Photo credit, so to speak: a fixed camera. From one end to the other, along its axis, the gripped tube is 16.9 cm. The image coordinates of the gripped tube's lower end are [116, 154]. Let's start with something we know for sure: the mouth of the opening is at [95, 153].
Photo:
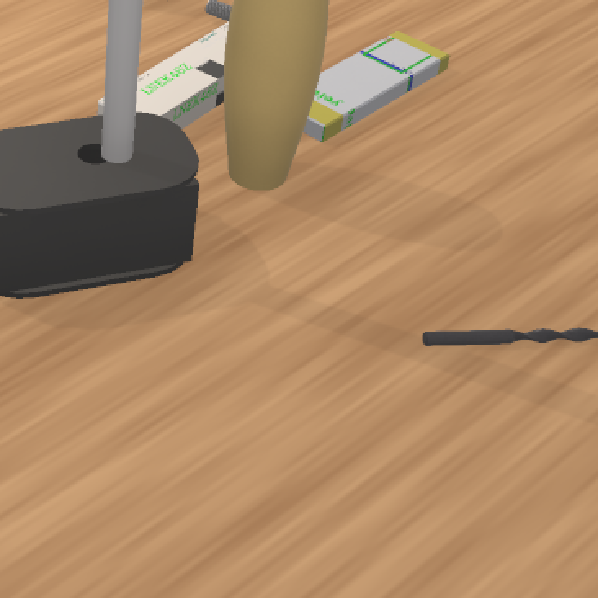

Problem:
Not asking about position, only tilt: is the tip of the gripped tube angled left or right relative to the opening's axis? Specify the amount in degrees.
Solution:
0°
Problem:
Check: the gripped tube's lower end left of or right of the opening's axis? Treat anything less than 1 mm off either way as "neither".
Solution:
Right
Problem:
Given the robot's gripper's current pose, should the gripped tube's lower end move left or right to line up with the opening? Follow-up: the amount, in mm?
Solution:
6.2 mm left
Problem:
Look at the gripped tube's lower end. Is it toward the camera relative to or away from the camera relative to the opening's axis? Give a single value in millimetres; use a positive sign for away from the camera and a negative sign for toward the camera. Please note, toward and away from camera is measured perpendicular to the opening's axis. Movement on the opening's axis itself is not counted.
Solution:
-0.1
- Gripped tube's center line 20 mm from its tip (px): [120, 94]
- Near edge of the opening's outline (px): [94, 164]
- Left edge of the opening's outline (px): [77, 153]
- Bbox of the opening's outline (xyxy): [77, 143, 112, 163]
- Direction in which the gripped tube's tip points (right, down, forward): [0.00, 0.77, 0.63]
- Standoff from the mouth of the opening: 0.2 mm
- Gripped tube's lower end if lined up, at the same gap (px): [95, 153]
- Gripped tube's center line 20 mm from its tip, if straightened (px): [120, 94]
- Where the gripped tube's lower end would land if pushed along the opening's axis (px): [116, 154]
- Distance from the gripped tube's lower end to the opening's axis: 6.2 mm
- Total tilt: 0°
